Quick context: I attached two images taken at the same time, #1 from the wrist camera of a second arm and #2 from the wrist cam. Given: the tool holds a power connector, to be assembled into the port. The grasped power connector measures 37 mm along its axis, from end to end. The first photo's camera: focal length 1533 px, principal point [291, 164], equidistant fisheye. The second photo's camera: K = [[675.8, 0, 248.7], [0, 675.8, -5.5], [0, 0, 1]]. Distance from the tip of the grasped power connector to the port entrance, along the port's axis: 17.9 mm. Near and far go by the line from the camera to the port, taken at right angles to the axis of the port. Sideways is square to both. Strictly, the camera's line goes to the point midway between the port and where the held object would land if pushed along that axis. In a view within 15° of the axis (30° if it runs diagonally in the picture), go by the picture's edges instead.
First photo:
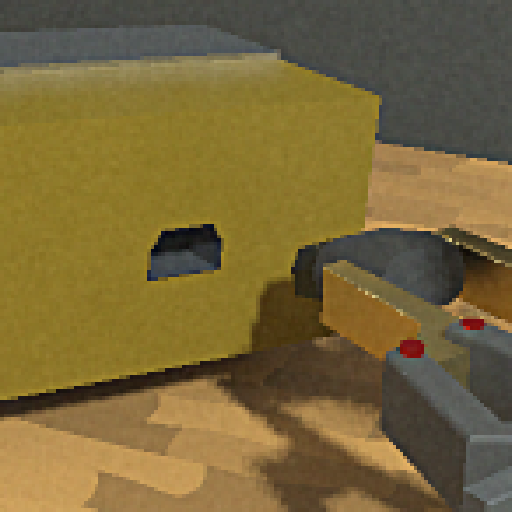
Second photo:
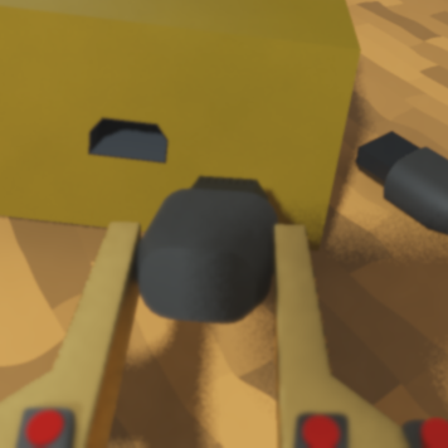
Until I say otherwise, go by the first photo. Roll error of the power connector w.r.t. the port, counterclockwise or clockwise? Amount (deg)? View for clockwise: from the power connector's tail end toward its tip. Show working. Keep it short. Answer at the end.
Across its tip, its midline runs from [323, 241] to [329, 285]
Matched to the port, that would run from [325, 241] to [327, 286]
So it's rolled about 7° counterclockwise
Answer: 7° counterclockwise

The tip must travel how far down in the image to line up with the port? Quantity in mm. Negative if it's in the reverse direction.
+12.3

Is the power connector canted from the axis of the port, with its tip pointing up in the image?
No

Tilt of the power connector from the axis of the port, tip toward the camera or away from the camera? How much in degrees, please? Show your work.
Tip at [326, 263]
30 mm back along its center line: [404, 275]
If it were straight, that would be at [416, 309]
The difference has a component of 22.2 px toward the camera
At about 3.15 px/mm, that's 22.2 / 3.15 = 7.0 mm
Its tail end leans asin(7.0 / 30) = 13° that way, so its tip points away from the camera
Answer: 13° away

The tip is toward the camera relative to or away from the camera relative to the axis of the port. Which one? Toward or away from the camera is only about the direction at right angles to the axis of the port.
Away

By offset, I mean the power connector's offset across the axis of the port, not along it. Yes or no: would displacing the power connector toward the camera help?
Yes
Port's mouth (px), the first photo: [186, 251]
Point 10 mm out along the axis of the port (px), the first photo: [212, 266]
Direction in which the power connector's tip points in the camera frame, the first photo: [-0.52, -0.03, 0.85]
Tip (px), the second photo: [227, 198]
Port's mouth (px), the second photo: [128, 139]
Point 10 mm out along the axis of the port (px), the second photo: [120, 164]
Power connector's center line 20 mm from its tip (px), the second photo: [213, 239]
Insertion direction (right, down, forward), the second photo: [0.02, -0.37, 0.93]
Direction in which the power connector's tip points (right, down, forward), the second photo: [0.11, -0.10, 0.99]
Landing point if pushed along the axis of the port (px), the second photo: [231, 152]
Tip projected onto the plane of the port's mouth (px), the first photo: [277, 238]

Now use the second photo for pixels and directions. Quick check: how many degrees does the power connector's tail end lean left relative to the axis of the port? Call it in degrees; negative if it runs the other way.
+8

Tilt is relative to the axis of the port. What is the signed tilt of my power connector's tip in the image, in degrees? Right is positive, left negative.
8°

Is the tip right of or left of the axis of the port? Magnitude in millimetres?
25.8 mm right

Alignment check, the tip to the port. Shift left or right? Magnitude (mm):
25.8 mm left
